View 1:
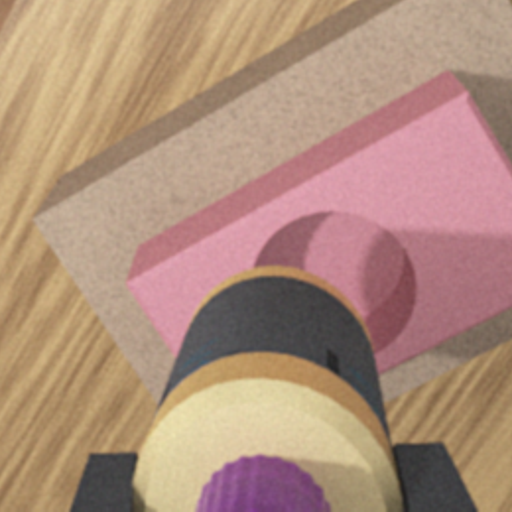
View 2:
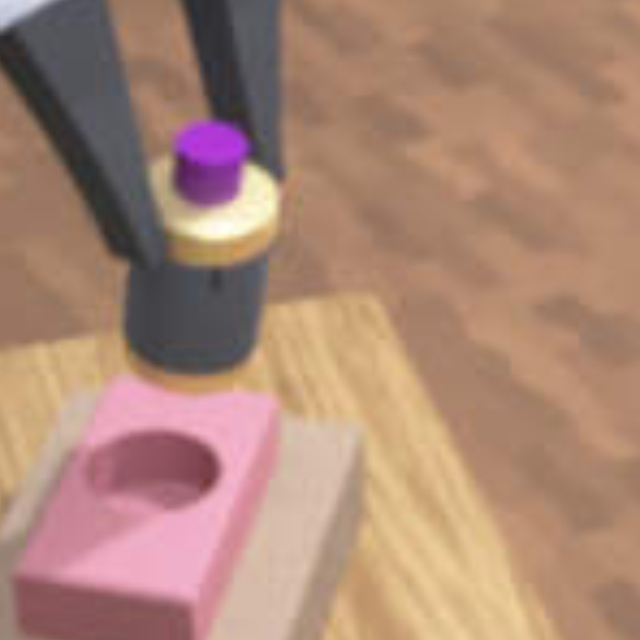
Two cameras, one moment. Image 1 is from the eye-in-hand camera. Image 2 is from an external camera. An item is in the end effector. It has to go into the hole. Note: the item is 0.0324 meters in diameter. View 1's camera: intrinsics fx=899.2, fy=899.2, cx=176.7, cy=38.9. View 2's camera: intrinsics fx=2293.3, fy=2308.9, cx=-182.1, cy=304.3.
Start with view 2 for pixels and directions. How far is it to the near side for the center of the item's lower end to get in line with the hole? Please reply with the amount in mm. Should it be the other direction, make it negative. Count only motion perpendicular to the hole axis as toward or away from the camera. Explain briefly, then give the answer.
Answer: View 2: leading end at x=187, y=356, hole at x=153, y=470
View 1: leading end at x=278, y=355, hole at x=332, y=288
Let g be the gap along the axis, d the offset away from view 2's camera, and s the offset to the right in view 2
s ≈ 10.1 mm
In view 2 it looks 26.8 mm out along the axis: 0.78 g + 0.62 d - 0.01 s = 26.8
In view 1 it looks -11.1 mm across the axis (right is positive): -0.76 d - 0.65 s = -11.1
Solving: g = 29.7 mm, d = 6.0 mm
Final answer: 6.0
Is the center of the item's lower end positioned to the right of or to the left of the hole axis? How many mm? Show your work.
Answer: Leading end at x=187, y=356, hole at x=153, y=470
Gap along the axis ≈ 29.7 mm
Pushed straight in, it lands at x=192, y=453
Its miss has a component of 41.0 px right
Scale that way ≈ 4.07 px/mm
Offset = 41.0 / 4.07 = 10.1 mm
Final answer: right, 10.1 mm
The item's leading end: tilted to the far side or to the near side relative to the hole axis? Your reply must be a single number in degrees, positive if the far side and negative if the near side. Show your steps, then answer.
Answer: If it were straight, the item would be seen about 54° from end-on
It's seen about 50° from end-on
Its rear end leans 54 - 50 = 4° to the near side, so its leading end points to the far side
Final answer: 4
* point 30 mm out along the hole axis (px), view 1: x=345, y=368
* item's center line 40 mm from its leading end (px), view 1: x=267, y=474
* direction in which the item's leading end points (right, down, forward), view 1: [0.14, -0.04, 0.99]
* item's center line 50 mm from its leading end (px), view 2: x=206, y=189
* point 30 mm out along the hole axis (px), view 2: x=145, y=372
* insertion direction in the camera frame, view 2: [0.14, 0.82, 0.55]
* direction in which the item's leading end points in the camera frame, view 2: [0.01, 0.77, 0.63]
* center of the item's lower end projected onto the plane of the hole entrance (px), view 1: x=276, y=278
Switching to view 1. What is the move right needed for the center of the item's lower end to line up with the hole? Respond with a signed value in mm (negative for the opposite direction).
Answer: 11.3
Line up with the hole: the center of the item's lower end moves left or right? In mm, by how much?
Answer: right, 11.3 mm
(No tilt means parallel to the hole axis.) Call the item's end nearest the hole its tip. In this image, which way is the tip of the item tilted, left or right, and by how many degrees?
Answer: Right, 2 degrees
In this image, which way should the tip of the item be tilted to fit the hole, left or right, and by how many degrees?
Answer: Left, 2 degrees
